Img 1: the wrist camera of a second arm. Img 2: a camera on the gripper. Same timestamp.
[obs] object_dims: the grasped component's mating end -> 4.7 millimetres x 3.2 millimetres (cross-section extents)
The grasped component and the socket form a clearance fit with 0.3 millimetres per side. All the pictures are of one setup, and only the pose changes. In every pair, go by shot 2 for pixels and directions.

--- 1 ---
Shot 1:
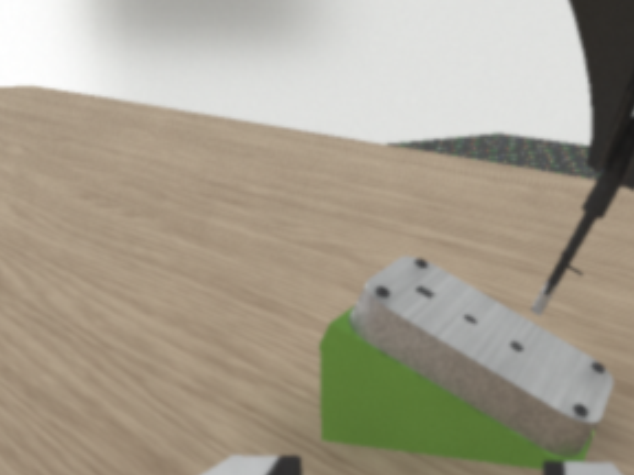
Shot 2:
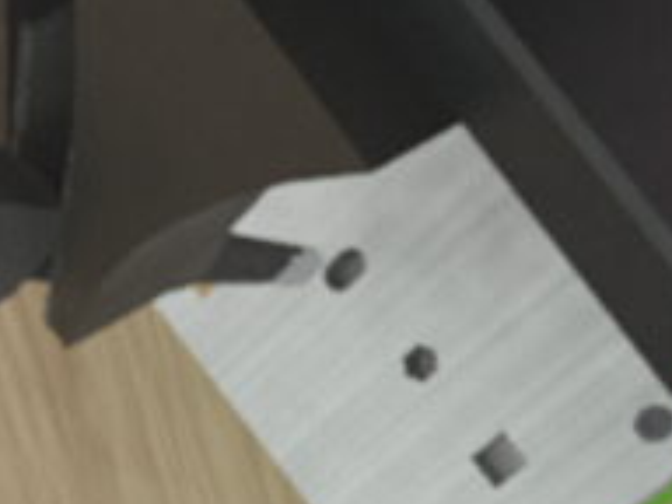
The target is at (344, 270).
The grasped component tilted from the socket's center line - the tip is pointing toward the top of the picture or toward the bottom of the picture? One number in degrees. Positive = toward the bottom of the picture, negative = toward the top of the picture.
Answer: 0

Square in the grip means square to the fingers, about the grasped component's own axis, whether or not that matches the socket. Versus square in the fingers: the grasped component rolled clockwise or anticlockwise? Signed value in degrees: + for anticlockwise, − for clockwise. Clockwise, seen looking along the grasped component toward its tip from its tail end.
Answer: 3

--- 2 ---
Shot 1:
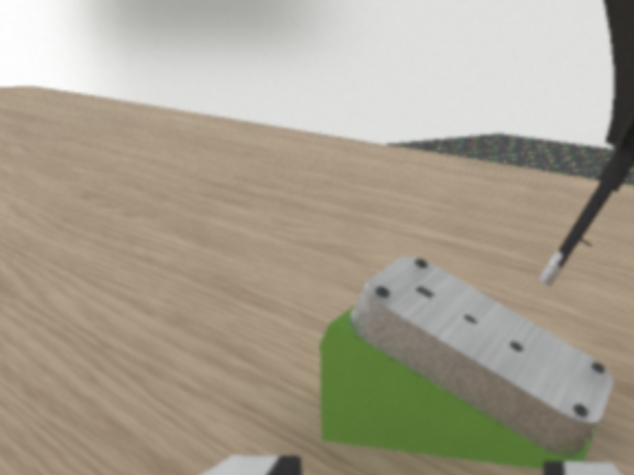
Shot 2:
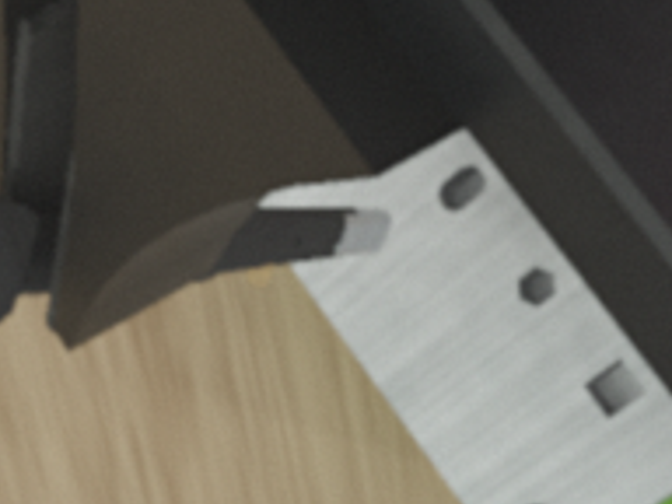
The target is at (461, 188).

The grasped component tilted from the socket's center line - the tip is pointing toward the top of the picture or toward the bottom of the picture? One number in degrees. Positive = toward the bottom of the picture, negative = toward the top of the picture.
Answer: -7

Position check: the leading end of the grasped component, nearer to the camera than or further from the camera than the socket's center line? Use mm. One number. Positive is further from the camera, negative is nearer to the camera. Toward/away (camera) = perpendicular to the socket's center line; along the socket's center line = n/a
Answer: 2.2

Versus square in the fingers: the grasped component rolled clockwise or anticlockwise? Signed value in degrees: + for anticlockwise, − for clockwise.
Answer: 27

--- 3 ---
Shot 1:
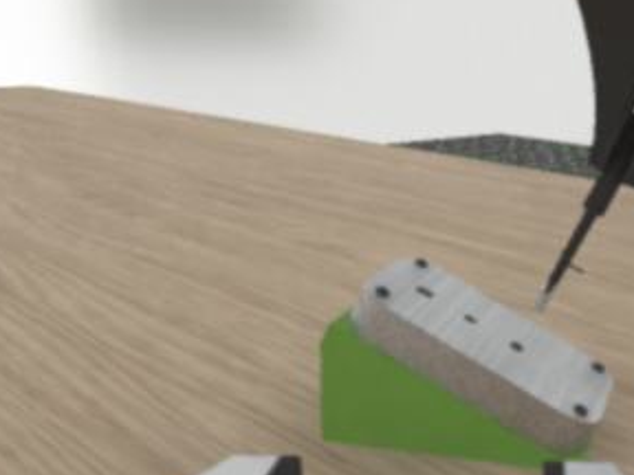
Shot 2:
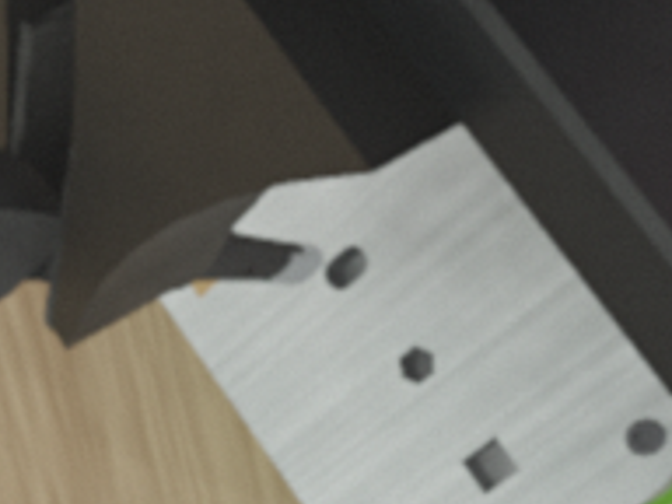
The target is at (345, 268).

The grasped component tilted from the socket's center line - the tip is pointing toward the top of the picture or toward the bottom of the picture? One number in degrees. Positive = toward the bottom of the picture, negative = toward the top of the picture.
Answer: 0

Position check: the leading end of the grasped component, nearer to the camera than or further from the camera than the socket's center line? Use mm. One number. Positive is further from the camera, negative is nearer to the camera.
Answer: 0.0

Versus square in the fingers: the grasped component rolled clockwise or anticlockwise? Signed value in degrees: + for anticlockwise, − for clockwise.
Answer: 0

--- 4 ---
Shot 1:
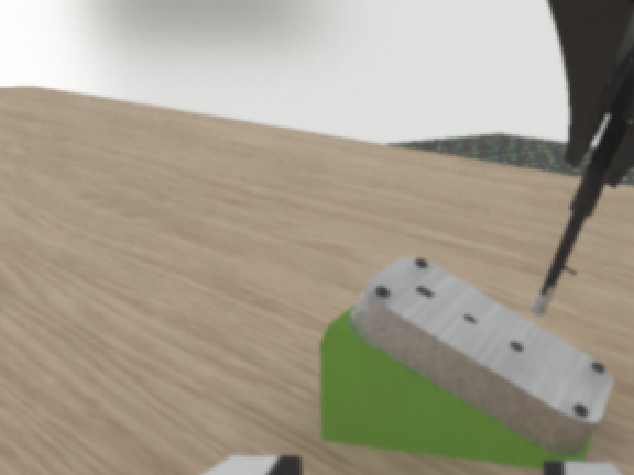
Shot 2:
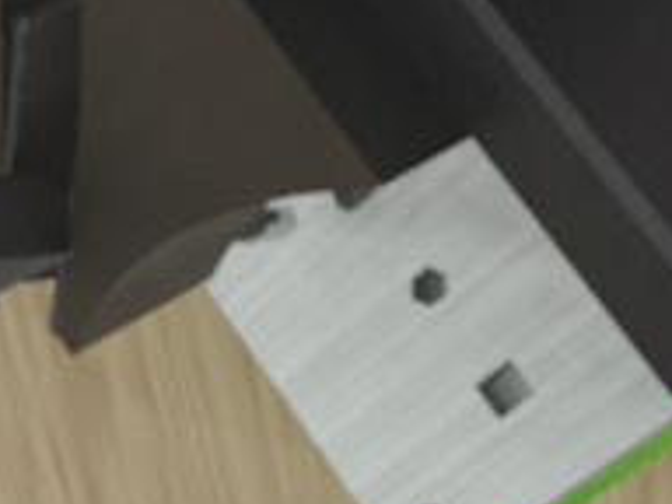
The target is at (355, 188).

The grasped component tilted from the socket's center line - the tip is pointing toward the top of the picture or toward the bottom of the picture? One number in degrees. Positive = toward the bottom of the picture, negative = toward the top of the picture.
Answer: -4

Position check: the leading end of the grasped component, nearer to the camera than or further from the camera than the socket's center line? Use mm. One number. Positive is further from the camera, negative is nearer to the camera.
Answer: 4.6

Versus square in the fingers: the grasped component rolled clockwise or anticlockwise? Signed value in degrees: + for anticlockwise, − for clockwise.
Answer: -15

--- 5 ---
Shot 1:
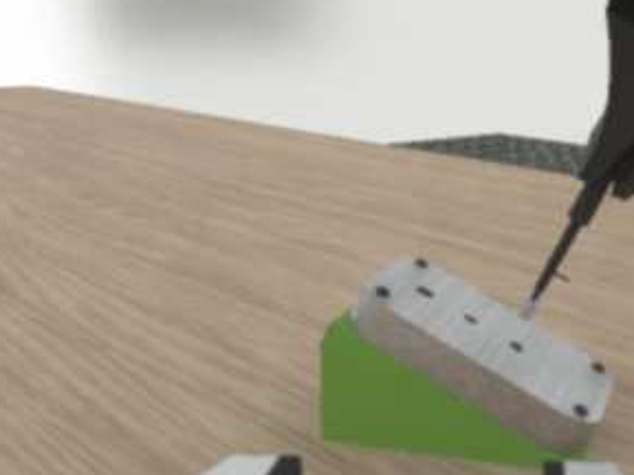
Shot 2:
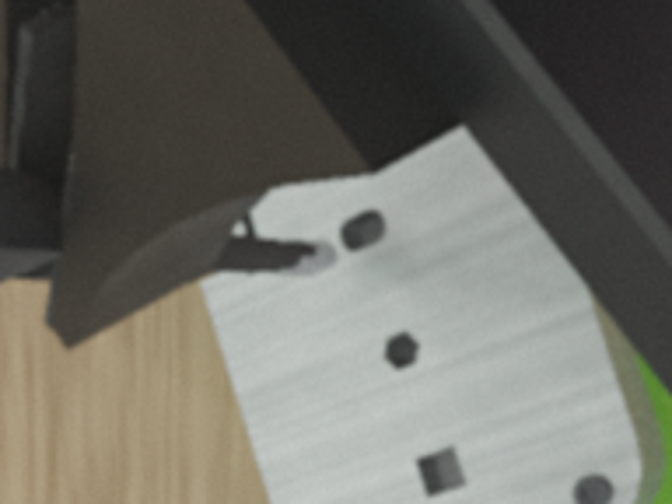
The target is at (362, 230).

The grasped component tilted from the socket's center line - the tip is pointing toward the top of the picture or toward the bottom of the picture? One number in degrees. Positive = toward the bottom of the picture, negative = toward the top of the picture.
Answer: 0

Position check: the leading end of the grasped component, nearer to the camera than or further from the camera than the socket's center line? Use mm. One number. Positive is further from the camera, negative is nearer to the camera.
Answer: 1.7

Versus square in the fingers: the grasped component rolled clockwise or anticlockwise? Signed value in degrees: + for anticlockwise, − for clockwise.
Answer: -20

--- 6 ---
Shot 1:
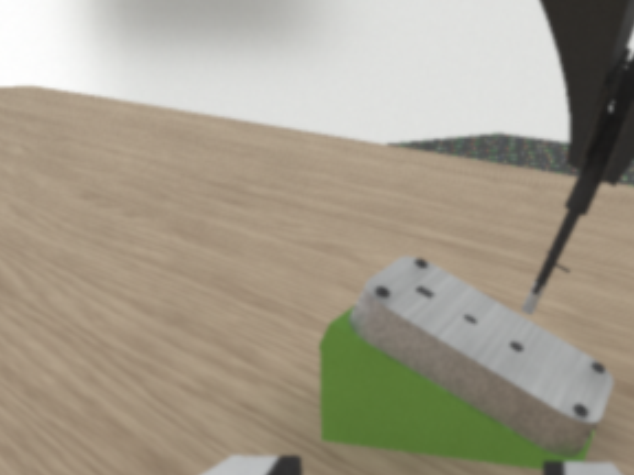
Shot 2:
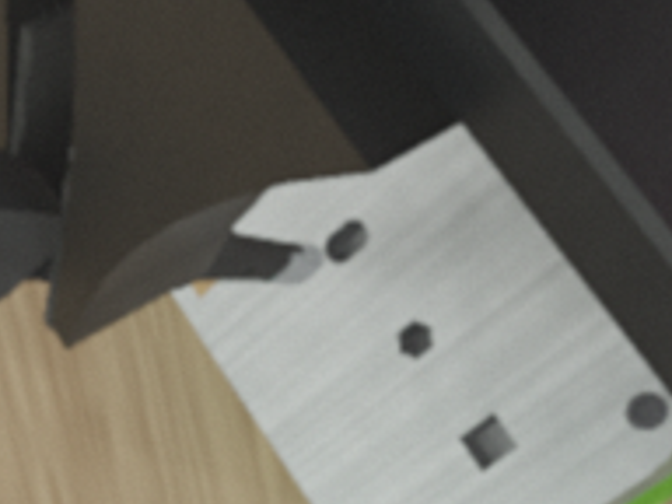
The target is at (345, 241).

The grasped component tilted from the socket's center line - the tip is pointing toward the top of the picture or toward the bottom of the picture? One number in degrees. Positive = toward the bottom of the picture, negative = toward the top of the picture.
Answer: -2

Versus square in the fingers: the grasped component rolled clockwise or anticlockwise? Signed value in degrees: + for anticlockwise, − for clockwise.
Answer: 0
